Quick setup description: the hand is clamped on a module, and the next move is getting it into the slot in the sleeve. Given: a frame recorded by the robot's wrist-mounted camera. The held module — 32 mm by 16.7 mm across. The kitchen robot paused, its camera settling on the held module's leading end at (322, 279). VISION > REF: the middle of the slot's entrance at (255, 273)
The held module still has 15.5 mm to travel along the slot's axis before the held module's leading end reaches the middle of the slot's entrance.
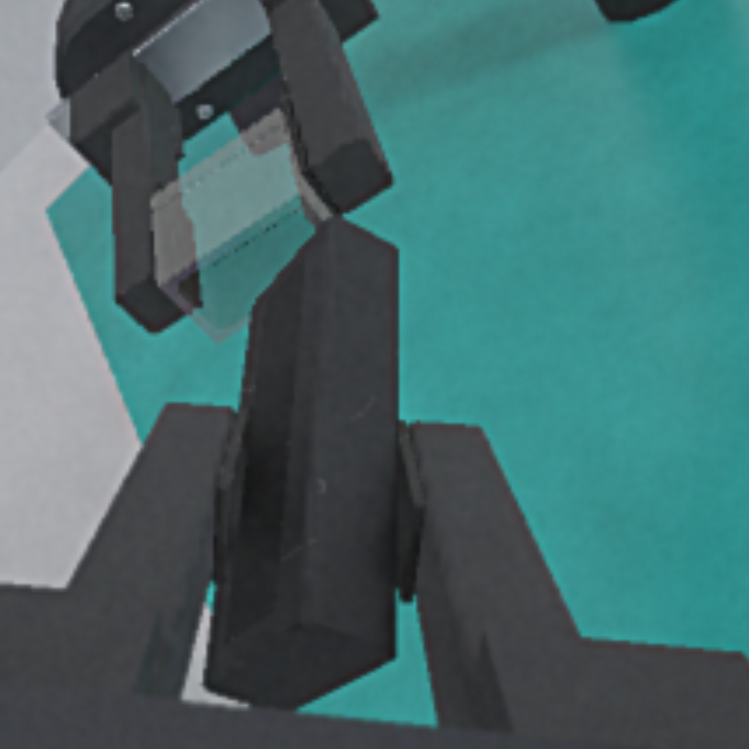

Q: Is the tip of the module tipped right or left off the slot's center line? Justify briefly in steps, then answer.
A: Tip at (322, 279)
50 mm back along its center line: (307, 482)
If it were straight, that would be at (370, 464)
The difference has a component of 65.4 px left
At about 5.95 px/mm, that's 65.4 / 5.95 = 11.0 mm
Its rear end leans asin(11.0 / 50) = 13° that way, so its tip points right
Answer: right
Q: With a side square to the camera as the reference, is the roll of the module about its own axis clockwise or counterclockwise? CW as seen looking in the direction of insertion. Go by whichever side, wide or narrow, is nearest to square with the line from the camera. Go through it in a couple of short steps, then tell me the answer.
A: Across its tip, its midline runs from (289, 263) to (353, 295)
Square to the camera, that would run from (284, 277) to (360, 281)
So it's rolled about 30° clockwise
Answer: clockwise
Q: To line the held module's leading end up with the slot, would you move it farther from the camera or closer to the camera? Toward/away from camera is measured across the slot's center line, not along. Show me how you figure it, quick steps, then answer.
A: Tip at (322, 279), slot at (255, 273)
Gap along the axis ≈ 15.5 mm
Pushed straight in, it lands at (310, 234)
Its miss has a component of 25.2 px closer to the camera
Scale that way ≈ 3.73 px/mm
Offset = 25.2 / 3.73 = 6.8 mm
Answer: farther
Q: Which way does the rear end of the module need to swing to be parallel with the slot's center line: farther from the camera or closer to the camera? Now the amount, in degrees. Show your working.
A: If it were straight, the module would be seen about 39° from end-on
It's seen about 43° from end-on
Its rear end leans 43 - 39 = 4° farther from the camera, so its tip points closer to the camera
Answer: 4 degrees closer
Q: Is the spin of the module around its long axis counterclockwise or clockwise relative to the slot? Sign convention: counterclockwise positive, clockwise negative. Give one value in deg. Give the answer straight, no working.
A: 25
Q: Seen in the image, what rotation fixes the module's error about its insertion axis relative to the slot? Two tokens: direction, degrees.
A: clockwise 25
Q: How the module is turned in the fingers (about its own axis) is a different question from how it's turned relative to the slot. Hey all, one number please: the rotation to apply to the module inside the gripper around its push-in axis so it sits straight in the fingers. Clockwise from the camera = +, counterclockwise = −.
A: -30°
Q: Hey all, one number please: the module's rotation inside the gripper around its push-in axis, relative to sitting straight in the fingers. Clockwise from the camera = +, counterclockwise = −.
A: 30°
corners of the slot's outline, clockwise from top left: (172, 287), (296, 206), (339, 259), (218, 333)
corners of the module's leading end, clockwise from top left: (332, 213), (399, 248), (312, 337), (251, 308)
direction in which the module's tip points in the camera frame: [0.11, -0.80, 0.59]
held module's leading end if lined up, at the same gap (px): (264, 319)
